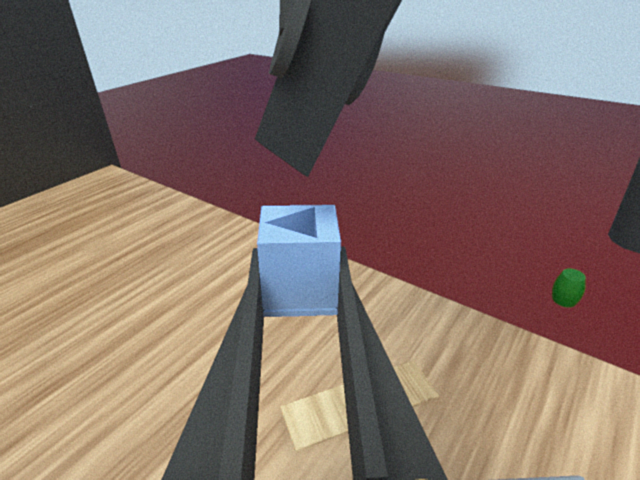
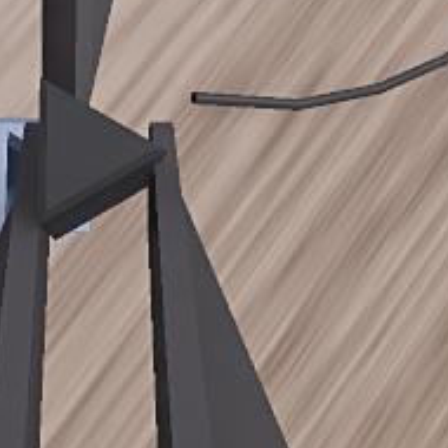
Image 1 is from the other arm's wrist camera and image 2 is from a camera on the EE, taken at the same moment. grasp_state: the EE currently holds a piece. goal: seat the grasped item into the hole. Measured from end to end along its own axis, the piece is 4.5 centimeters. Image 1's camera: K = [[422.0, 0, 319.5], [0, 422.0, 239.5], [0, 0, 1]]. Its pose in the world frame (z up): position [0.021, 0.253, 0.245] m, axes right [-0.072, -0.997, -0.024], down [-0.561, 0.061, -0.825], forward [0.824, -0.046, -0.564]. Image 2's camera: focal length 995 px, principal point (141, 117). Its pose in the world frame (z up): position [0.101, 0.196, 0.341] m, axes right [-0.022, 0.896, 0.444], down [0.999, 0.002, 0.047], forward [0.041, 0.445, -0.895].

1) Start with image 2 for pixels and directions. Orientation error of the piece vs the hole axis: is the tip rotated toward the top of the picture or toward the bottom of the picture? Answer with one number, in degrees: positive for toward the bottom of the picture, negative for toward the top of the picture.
4
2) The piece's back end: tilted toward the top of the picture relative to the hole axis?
Yes
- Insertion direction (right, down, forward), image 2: [-0.41, -0.05, 0.91]
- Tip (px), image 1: (289, 154)
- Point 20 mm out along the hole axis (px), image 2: (75, 193)
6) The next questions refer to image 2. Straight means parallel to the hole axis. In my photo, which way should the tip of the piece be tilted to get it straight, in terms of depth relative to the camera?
Toward the camera
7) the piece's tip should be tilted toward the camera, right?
yes
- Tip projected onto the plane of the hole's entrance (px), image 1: (291, 223)
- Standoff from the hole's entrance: 0.0200 m
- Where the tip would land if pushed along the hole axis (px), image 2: (44, 174)
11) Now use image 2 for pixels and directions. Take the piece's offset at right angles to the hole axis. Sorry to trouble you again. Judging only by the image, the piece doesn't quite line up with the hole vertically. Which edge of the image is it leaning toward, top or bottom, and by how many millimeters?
Top, 1.3 mm
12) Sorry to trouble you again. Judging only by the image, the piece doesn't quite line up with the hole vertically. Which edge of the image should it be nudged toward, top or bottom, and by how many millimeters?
Bottom, 1.3 mm
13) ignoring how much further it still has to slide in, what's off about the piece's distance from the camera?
it's too far
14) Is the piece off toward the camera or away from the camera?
away from the camera
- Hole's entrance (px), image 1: (298, 221)
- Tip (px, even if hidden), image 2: (86, 187)
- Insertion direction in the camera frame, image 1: [-0.01, 0.83, 0.56]
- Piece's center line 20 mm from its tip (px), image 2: (85, 173)
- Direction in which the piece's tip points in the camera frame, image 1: [-0.39, 0.65, 0.65]
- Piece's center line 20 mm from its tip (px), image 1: (322, 81)
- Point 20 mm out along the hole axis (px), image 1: (297, 152)
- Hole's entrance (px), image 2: (33, 179)
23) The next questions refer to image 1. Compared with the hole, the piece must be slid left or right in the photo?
Right
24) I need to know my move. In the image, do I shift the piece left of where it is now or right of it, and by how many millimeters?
Right of it, 1.9 mm
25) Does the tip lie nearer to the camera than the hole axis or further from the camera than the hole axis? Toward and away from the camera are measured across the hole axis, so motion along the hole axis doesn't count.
Nearer
